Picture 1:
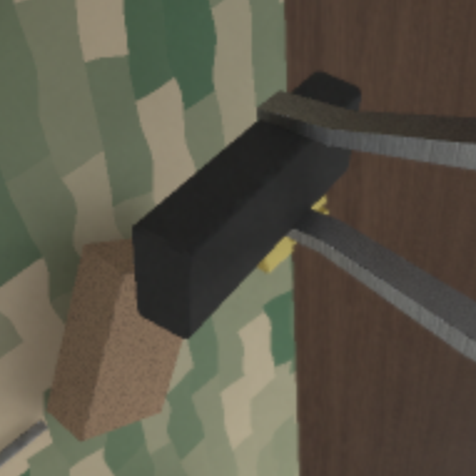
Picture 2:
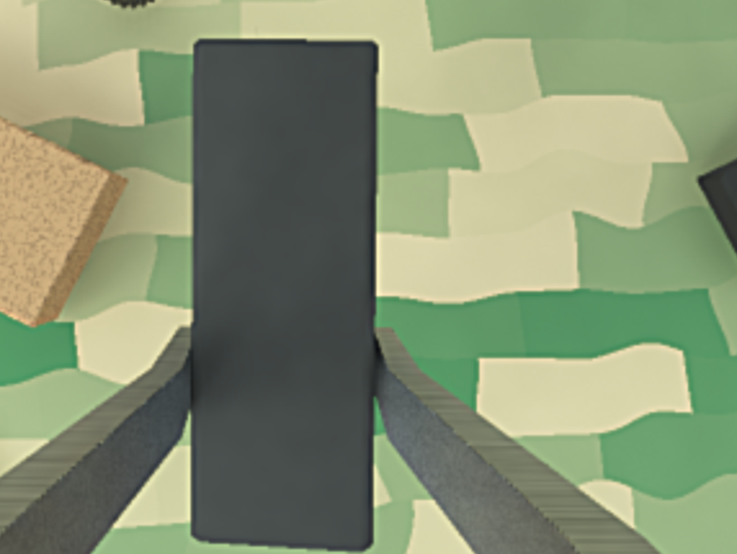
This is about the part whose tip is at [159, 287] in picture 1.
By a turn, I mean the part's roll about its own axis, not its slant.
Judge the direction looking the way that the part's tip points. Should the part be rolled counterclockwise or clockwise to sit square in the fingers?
clockwise
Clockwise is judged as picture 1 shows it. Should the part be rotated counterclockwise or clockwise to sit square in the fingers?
counterclockwise
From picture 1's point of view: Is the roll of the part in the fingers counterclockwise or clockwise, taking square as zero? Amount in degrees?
5.5 deg clockwise
